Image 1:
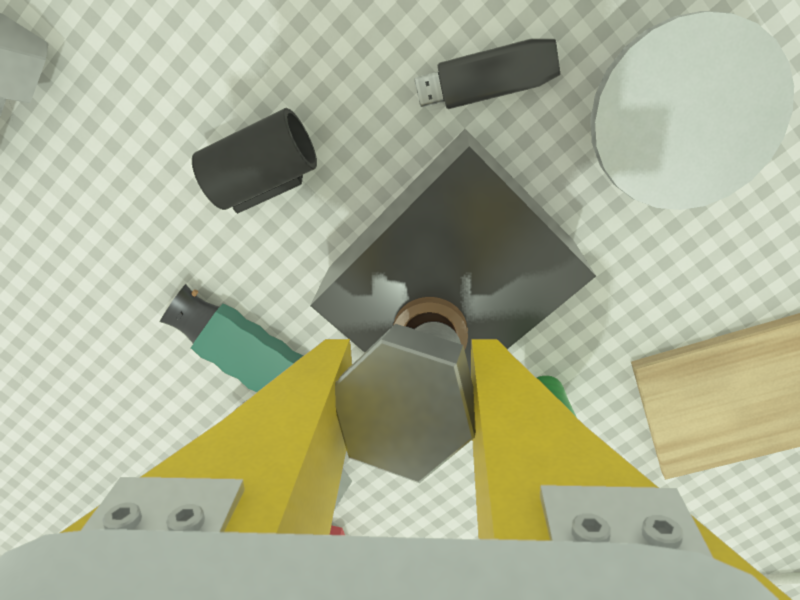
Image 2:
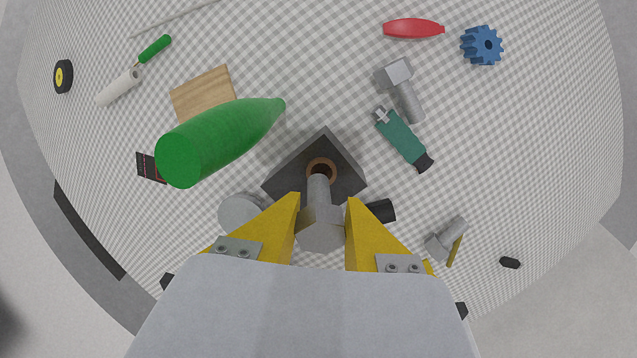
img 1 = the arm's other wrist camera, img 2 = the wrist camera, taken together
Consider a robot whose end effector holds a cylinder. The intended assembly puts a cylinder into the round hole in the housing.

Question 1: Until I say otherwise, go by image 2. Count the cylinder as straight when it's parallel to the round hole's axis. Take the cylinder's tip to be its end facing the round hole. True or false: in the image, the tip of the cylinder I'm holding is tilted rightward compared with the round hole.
False

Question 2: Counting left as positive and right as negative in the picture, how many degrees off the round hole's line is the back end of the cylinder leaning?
-8°

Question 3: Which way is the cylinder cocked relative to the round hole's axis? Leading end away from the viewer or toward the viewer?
toward

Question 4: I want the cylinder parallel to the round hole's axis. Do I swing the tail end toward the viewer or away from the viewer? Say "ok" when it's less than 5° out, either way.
toward

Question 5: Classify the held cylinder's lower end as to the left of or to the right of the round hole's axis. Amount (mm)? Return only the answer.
1 mm left

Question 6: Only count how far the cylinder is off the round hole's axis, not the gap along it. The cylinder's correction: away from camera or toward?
Toward the camera.

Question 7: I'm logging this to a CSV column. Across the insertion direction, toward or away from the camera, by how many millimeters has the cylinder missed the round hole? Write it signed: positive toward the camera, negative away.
-2
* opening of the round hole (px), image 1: [429, 337]
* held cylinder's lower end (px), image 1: [434, 348]
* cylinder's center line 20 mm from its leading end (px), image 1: [422, 371]
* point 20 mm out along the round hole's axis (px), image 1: [428, 375]
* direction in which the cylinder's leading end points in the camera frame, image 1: [0.19, -0.18, 0.96]
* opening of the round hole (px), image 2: [321, 173]
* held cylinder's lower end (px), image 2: [317, 182]
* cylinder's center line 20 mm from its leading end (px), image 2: [319, 203]
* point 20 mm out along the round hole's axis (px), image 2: [319, 186]
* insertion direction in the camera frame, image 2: [0.07, -0.40, 0.91]
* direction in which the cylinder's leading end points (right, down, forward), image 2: [-0.04, -0.61, 0.79]
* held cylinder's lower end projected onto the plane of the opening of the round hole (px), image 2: [318, 176]
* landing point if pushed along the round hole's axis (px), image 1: [434, 330]

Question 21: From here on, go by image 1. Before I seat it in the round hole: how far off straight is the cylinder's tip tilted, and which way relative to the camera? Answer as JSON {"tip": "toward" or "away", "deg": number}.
{"tip": "away", "deg": 13}
